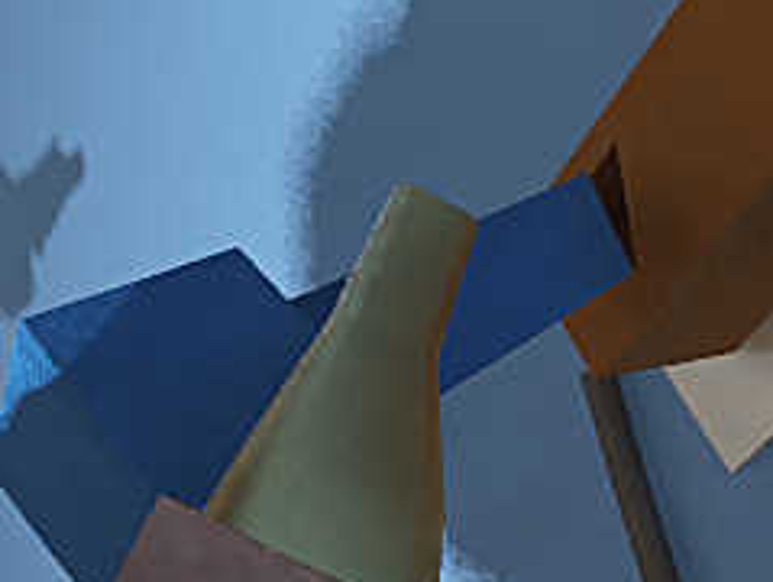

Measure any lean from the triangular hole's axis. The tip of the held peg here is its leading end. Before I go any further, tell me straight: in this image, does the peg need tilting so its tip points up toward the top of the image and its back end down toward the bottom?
No
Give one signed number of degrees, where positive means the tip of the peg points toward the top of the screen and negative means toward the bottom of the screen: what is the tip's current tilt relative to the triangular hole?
14
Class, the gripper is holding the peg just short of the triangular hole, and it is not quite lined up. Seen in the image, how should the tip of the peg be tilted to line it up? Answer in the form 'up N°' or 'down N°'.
down 14°
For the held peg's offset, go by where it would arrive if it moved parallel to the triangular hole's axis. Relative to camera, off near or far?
Near
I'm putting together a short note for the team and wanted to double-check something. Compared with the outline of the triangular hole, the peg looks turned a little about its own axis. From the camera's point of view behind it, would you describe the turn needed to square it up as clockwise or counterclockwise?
Clockwise
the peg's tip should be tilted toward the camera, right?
yes
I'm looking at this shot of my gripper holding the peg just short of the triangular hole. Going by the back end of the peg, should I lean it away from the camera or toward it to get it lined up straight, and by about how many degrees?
Away from the camera, 16°
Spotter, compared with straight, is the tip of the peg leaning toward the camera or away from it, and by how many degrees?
Away from the camera, 16°
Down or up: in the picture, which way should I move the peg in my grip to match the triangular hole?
up
